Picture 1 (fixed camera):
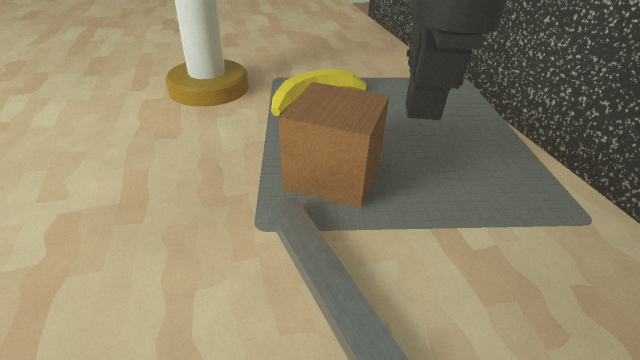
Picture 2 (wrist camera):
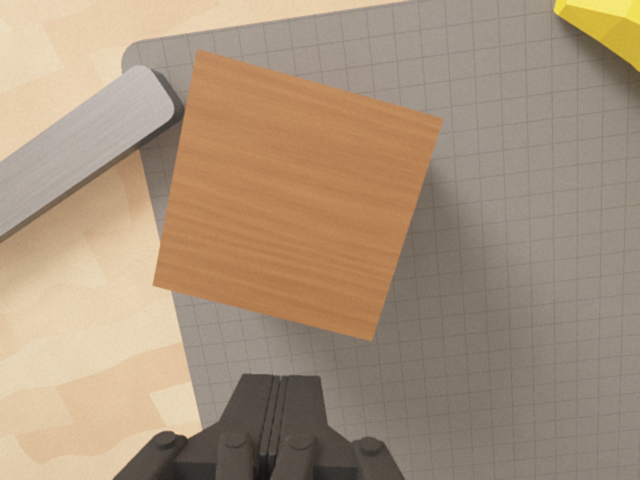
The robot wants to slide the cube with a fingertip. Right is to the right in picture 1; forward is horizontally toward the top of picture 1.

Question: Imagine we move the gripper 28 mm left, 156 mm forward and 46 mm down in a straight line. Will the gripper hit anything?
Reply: Yes
